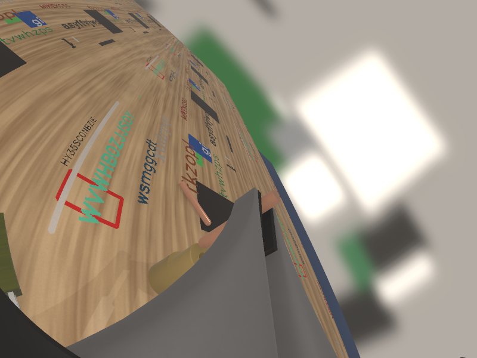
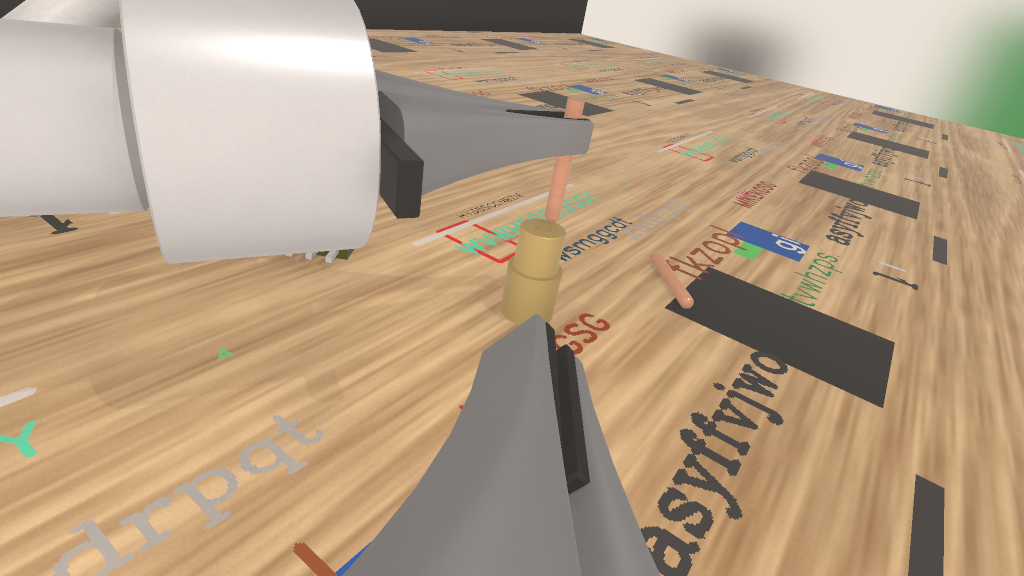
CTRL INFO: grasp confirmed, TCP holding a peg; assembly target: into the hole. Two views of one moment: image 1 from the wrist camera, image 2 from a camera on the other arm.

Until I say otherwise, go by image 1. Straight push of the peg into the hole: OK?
No. Shift the peg 6.6 mm toward the bottom of the picture and 3.0 mm nearer to the camera. Then guide it straight in.
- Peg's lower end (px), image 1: [200, 245]
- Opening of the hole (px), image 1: [204, 258]
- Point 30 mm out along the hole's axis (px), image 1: [253, 230]
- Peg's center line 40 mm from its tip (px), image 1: [266, 202]
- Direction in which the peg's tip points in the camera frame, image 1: [-0.77, 0.56, 0.29]
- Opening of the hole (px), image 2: [543, 227]
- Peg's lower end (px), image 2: [550, 221]
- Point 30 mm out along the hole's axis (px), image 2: [559, 148]
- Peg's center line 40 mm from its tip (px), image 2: [573, 115]
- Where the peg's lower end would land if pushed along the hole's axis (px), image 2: [550, 222]
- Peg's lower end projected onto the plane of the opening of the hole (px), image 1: [200, 245]
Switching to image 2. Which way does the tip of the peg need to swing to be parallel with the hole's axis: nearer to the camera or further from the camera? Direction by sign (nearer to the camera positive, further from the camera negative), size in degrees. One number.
0
